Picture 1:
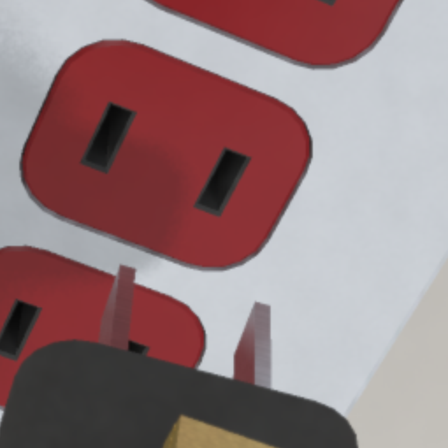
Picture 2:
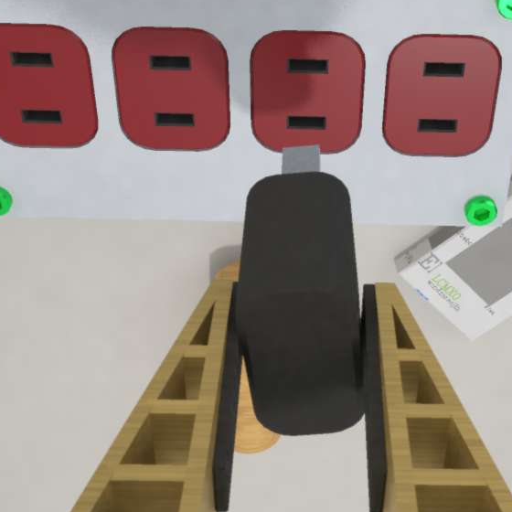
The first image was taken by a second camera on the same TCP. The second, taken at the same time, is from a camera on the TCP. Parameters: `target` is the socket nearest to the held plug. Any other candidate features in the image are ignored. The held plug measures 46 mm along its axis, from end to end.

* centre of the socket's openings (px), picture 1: (165, 160)
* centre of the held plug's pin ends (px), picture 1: (185, 310)
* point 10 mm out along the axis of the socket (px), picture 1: (163, 212)
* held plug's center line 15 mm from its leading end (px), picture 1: (179, 409)
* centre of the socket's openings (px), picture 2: (307, 95)
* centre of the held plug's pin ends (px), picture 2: (305, 179)
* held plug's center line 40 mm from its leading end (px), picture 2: (303, 337)
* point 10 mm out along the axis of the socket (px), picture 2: (306, 121)
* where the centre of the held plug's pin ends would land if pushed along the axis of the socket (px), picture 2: (306, 106)
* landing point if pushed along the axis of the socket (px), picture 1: (188, 169)

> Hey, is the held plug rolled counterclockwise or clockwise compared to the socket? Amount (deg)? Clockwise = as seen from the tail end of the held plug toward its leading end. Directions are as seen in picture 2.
counterclockwise, 7°

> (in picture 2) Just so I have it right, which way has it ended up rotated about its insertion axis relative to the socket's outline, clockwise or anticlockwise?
Anticlockwise

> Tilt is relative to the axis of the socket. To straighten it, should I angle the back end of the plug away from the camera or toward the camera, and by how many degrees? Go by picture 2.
Away from the camera, 2 degrees

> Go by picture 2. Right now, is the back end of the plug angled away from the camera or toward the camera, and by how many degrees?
Toward the camera, 2 degrees

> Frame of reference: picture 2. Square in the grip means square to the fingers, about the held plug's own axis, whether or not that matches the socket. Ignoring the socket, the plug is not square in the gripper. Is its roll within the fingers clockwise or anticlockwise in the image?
Anticlockwise

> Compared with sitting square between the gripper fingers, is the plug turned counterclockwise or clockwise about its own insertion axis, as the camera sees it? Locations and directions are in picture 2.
Counterclockwise

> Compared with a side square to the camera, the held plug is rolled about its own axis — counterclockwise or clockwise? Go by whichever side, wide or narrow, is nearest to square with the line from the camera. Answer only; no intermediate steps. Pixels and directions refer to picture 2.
counterclockwise

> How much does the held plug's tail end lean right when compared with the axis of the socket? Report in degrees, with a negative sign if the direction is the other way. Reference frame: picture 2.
0

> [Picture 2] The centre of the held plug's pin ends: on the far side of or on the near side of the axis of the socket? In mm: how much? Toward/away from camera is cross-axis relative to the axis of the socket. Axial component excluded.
far side, 3 mm

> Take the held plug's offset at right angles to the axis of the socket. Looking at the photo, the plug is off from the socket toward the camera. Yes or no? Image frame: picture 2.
No

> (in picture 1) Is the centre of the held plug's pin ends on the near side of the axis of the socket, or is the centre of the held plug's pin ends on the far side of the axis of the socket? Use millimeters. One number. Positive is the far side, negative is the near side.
1
